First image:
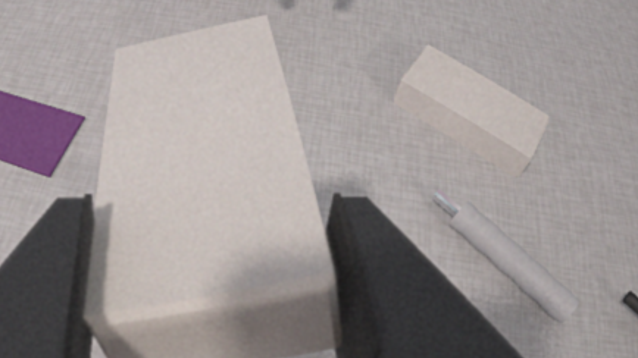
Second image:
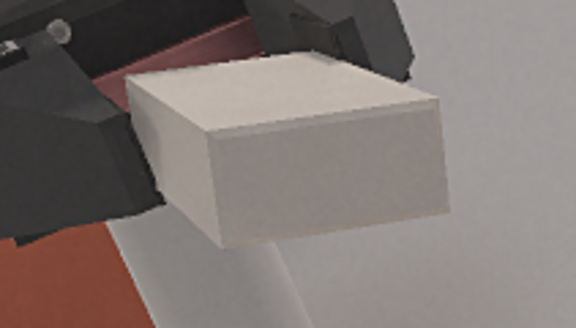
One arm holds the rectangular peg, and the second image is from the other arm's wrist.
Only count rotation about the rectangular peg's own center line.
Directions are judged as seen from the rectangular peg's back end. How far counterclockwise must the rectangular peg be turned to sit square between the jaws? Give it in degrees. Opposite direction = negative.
-14.7
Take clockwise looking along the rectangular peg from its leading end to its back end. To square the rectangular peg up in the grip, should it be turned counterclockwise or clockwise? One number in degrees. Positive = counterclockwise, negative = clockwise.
14.7
